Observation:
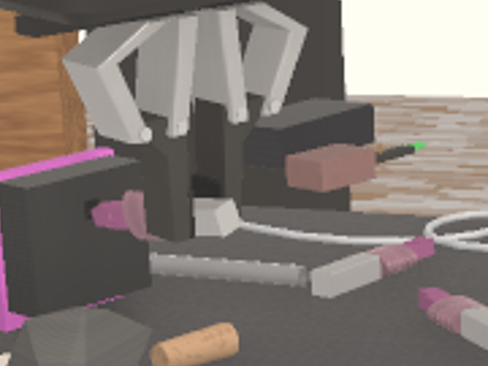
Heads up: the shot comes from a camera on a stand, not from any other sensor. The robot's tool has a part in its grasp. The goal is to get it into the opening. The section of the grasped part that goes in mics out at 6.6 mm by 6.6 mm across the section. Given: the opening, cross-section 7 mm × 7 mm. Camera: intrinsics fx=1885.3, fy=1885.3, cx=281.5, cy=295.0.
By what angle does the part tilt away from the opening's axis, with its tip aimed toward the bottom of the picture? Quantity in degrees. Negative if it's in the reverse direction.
7

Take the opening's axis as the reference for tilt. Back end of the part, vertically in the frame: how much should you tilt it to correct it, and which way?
7°, down

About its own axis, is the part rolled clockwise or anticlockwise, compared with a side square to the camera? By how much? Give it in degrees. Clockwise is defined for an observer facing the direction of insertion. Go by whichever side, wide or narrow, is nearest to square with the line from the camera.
Can't tell exactly from this view: probably between 10° clockwise and 35° anticlockwise. A closer look or another angle would help.

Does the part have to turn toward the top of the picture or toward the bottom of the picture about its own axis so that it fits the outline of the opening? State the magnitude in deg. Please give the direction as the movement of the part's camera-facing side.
Hard to tell from this view: probably between 50° up and 5° up. A closer look or another angle would help.

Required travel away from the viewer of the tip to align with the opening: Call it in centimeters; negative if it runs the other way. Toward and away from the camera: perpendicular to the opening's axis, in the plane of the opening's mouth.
-0.05

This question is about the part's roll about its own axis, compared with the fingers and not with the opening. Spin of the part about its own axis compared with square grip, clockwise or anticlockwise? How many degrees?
Hard to tell from this view: somewhere between 17° clockwise and 28° anticlockwise. A closer look or another angle would help.

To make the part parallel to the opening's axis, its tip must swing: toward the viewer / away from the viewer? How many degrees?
Away, 1°

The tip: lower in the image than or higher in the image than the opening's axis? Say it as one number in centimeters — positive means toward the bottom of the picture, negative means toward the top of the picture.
0.13

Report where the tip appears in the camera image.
(99, 214)

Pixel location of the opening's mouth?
(92, 209)

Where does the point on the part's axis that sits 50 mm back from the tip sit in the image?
(196, 216)

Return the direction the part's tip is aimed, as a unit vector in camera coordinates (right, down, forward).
[-0.73, -0.05, 0.68]

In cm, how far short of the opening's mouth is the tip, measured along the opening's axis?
0.41 cm

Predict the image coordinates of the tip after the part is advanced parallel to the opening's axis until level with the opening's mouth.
(92, 212)

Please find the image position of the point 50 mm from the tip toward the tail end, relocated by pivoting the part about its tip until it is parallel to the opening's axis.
(192, 233)
